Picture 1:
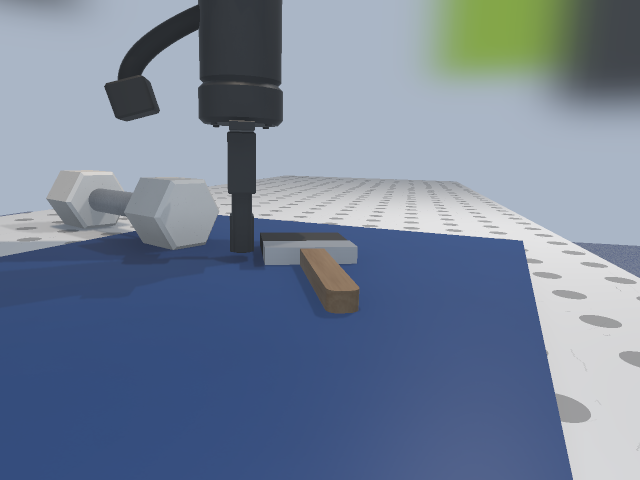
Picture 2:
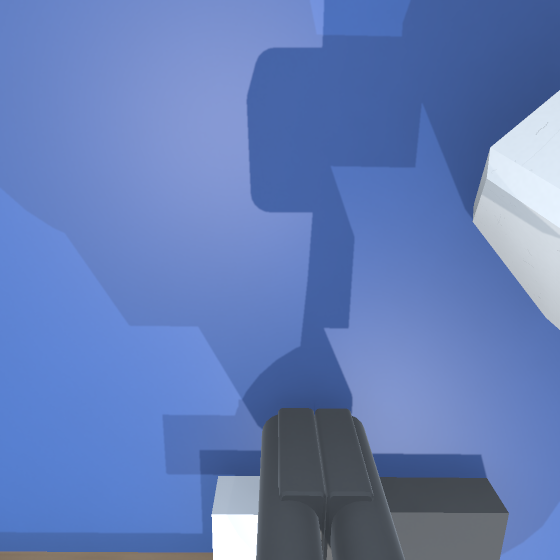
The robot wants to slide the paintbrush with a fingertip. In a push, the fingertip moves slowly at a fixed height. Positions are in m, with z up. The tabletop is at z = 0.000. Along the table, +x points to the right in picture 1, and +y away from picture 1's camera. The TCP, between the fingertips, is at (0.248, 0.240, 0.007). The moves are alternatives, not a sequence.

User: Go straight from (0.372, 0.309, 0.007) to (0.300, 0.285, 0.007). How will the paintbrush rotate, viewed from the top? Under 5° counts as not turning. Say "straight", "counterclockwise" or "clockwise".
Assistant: counterclockwise

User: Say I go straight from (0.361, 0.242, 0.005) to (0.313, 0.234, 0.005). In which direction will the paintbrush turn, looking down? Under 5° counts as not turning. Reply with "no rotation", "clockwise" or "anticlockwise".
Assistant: no rotation

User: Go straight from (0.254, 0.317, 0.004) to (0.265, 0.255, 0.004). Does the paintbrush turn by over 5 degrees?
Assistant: Yes
